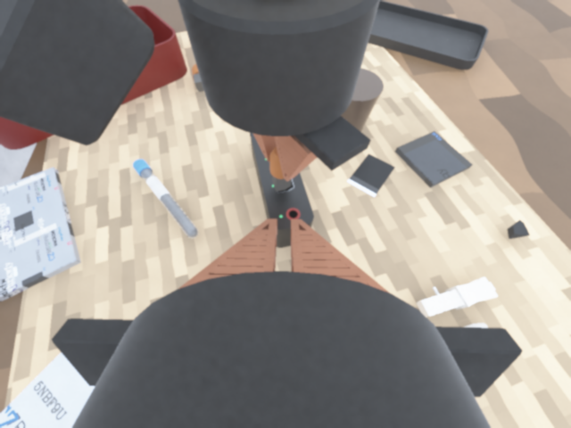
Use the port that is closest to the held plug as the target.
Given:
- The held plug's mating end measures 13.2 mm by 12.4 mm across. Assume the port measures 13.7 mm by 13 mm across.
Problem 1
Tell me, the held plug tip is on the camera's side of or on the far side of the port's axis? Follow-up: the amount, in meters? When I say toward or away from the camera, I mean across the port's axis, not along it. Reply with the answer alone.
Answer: camera's side, 0.0045 m

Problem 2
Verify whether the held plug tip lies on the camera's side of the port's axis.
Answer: yes

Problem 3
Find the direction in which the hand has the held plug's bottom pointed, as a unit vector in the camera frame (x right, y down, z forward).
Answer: [-0.03, 0.43, 0.90]

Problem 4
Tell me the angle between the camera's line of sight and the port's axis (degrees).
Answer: 35.8°

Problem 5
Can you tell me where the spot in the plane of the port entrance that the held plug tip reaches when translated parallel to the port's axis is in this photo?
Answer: [281, 188]

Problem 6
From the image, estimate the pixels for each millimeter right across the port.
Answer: 1.3

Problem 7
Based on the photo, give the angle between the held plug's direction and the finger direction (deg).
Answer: 3.9°

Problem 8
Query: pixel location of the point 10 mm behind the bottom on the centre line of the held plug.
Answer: [281, 175]

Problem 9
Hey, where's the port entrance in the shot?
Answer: [284, 184]

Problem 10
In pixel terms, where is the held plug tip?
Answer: [281, 182]

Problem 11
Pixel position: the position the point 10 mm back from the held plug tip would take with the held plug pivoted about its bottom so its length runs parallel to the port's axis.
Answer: [281, 174]

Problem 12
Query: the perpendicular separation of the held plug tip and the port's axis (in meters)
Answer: 0.0052 m
